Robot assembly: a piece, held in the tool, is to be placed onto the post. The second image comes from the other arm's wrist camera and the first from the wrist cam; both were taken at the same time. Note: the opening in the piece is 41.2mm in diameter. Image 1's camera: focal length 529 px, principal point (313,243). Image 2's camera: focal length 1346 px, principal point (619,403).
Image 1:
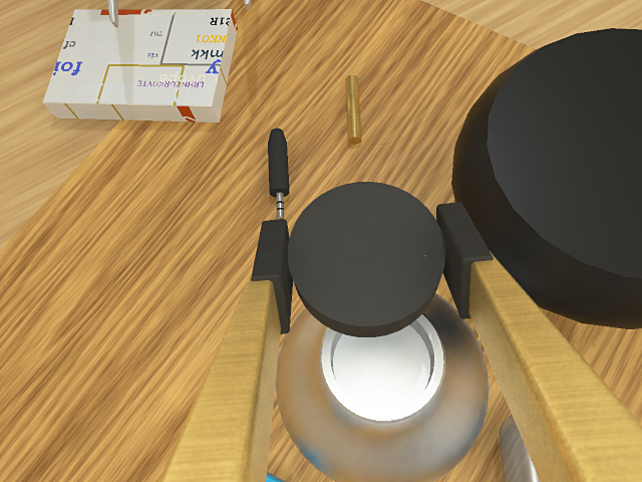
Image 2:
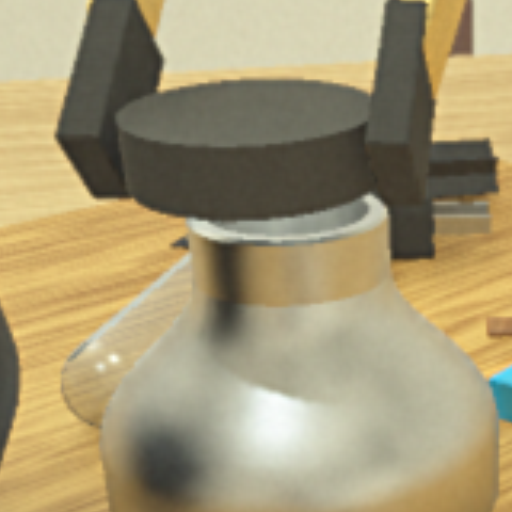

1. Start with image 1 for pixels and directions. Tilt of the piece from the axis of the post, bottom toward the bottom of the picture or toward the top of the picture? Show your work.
Bottom at (365,266)
10 mm back along its center line: (365,253)
If it were straight, that would be at (364,254)
The difference has a component of 1.1 px toward the top of the picture
At about 3.25 px/mm, that's 1.1 / 3.25 = 0.3 mm
Its upper end leans asin(0.3 / 10) = 2° that way, so its bottom points toward the bottom of the picture
So: down
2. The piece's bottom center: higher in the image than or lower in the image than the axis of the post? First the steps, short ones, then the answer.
Bottom at (365,266), post at (381,356)
Gap along the axis ≈ 13.6 mm
Pushed straight on, it lands at (365,279)
Its miss has a component of 77.1 px toward the top of the picture
Scale that way ≈ 3.07 px/mm
Offset = 77.1 / 3.07 = 25.1 mm
So: higher
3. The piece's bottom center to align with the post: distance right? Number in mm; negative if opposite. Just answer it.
4.0
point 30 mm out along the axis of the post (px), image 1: (383,336)
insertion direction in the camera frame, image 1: [0.10, 0.37, 0.92]
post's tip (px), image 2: (288,210)
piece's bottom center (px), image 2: (258,179)
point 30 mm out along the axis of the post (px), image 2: (276,58)
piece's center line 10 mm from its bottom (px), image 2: (252,124)
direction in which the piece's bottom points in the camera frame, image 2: [-0.01, 0.89, 0.46]
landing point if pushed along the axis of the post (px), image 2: (265,252)
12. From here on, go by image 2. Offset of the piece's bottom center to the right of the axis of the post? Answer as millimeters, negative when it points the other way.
-4.9
